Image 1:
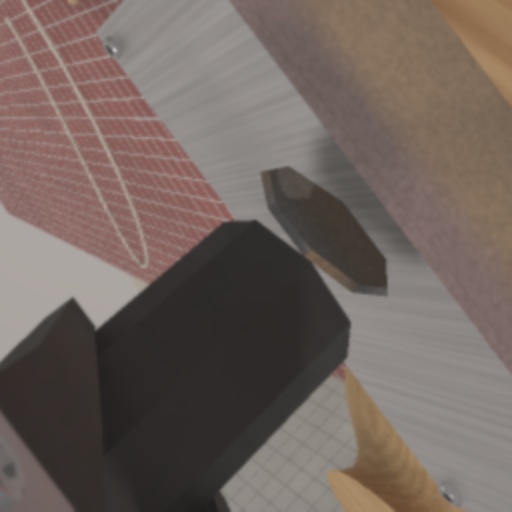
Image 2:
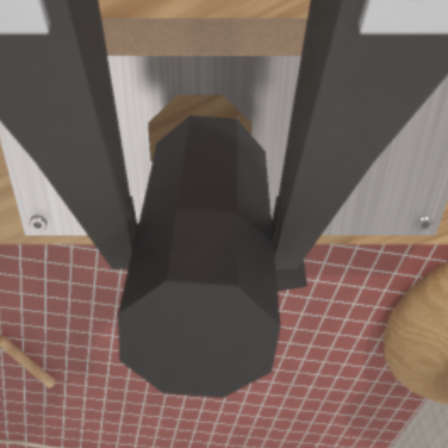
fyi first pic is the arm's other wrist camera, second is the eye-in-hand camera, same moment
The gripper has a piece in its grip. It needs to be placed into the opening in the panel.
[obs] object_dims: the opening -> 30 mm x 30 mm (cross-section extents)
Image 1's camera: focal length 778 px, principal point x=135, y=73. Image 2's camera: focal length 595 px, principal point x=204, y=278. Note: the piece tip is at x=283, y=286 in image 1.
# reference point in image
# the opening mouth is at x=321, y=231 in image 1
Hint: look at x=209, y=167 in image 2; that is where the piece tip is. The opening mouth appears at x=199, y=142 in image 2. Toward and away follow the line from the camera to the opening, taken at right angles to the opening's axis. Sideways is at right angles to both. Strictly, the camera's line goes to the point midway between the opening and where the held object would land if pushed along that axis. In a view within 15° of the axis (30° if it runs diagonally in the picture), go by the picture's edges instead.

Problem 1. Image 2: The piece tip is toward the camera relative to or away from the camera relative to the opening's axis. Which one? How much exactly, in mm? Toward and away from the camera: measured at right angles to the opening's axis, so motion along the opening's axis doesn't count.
away, 1 mm

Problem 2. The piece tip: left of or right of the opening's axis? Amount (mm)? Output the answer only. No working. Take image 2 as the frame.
right, 3 mm

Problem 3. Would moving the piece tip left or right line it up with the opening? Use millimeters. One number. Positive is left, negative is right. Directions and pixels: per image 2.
3

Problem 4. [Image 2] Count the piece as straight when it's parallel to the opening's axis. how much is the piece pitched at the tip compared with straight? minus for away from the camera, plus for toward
-4.3°

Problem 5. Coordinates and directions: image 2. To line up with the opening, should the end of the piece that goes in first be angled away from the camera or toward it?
toward
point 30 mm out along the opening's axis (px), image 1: x=207, y=339
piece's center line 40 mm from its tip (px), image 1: x=119, y=440
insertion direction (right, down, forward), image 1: [0.75, -0.57, 0.34]
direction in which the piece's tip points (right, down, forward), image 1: [0.75, -0.52, 0.41]
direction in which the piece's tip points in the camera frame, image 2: [0.04, -0.63, 0.78]
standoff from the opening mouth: 13 mm
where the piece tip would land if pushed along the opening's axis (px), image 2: x=209, y=144
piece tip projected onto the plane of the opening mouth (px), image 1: x=328, y=243
